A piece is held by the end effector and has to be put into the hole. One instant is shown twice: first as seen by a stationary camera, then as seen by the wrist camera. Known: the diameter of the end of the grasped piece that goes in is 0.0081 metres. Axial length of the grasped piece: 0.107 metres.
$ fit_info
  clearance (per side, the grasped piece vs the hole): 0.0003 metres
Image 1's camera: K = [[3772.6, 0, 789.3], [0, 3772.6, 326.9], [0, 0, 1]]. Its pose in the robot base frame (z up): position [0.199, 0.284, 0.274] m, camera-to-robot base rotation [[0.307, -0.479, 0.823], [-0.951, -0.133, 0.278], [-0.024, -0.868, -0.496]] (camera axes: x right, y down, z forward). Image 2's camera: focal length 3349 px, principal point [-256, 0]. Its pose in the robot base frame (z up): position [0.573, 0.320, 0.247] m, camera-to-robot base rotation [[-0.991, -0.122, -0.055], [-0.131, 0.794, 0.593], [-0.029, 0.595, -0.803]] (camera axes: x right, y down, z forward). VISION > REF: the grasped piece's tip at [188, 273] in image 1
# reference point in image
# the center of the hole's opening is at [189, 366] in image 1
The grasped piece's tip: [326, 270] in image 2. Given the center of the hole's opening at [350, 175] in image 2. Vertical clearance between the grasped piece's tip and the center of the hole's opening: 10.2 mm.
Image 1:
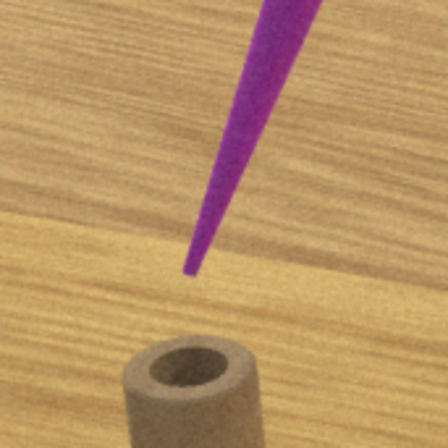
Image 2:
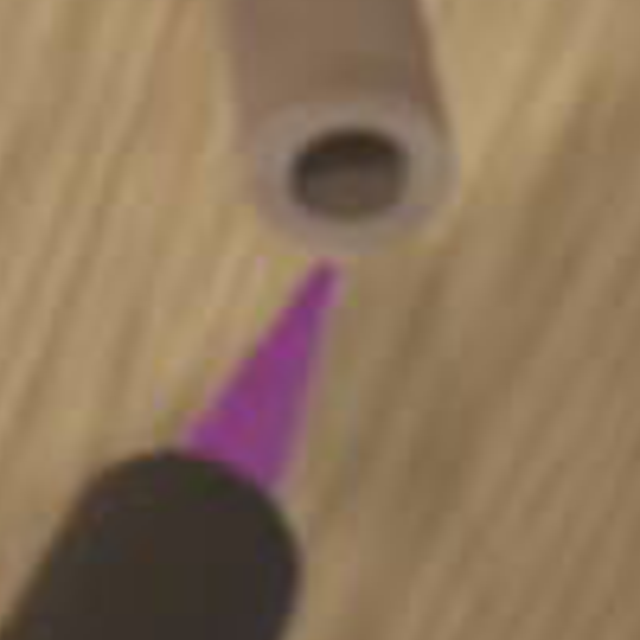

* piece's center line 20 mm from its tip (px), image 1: [251, 107]
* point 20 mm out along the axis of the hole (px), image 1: [169, 206]
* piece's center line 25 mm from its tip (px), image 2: [261, 401]
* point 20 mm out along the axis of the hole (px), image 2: [386, 373]
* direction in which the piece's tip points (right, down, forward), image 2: [0.32, -0.24, 0.92]
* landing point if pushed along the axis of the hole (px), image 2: [310, 173]
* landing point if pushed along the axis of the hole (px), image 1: [198, 354]

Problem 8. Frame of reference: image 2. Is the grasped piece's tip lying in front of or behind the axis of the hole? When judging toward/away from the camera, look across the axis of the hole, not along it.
in front

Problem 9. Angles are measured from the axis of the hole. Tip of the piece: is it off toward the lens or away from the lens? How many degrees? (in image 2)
Away from the lens, 25°

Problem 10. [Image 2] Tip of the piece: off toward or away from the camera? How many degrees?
Away, 25°

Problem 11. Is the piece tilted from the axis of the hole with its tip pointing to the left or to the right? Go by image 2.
right

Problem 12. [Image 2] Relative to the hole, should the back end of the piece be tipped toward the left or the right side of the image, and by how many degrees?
Toward the right side, 12 degrees

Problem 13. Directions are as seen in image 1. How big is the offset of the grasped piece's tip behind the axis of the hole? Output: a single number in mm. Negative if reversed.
2.5

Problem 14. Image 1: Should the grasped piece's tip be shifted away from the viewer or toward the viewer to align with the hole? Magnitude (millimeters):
2.5 mm toward

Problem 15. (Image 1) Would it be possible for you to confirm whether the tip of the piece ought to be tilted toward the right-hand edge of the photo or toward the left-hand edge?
It ought to be tilted toward the right-hand edge.

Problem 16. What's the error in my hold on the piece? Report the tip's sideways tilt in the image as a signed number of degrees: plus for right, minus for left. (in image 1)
-26°
